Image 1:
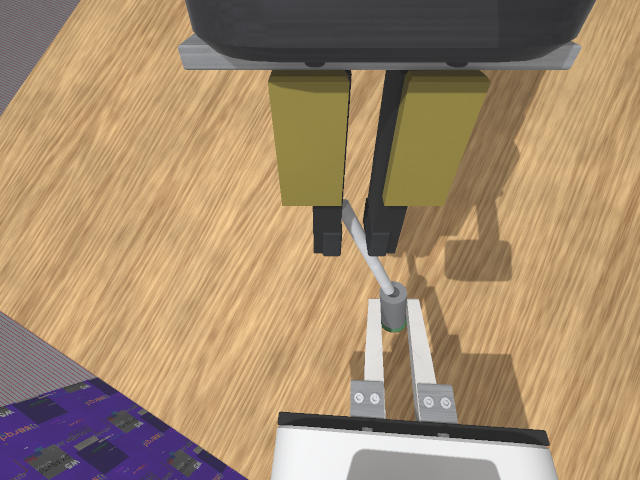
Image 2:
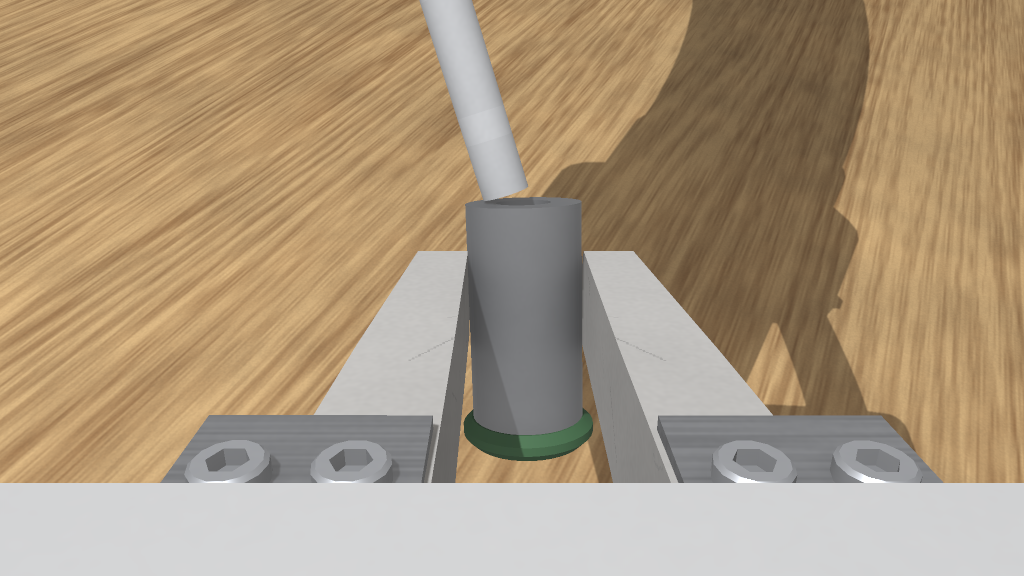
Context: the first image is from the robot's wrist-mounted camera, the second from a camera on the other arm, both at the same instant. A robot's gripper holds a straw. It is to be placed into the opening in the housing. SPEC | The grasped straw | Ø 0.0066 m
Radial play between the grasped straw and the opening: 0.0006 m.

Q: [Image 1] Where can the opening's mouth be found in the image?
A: [393, 292]

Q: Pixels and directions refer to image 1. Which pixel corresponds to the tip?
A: [388, 289]

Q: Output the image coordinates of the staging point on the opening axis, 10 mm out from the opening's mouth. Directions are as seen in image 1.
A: [393, 282]

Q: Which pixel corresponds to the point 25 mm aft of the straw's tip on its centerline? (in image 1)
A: [376, 266]

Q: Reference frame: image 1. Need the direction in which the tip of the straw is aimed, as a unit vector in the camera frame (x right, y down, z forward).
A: [0.43, 0.62, 0.66]

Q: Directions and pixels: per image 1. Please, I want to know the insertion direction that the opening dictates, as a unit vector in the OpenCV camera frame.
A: [0.17, 0.68, 0.71]

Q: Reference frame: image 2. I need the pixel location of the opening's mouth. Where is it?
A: [523, 202]

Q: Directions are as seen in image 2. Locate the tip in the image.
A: [505, 193]

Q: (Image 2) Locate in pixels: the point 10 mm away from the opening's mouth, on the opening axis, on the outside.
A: [521, 128]

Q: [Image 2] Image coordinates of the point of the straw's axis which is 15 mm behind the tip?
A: [472, 86]

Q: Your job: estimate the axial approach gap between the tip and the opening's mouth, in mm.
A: 1.3

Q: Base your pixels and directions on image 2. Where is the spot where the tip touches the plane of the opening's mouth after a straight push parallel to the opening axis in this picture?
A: [506, 202]

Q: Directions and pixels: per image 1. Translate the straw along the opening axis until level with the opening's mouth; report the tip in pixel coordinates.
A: [388, 291]

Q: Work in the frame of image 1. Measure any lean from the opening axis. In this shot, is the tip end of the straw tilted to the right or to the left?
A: It's tilted to the right.

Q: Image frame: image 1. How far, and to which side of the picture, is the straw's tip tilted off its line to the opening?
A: 16° to the right

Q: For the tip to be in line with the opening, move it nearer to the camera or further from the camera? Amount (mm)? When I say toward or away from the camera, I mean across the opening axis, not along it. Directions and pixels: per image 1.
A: 0.7 mm nearer

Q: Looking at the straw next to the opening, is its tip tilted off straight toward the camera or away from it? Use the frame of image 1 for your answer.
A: Its tip is tilted off away from the camera.

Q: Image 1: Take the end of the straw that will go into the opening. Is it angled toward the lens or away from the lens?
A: Away from the lens
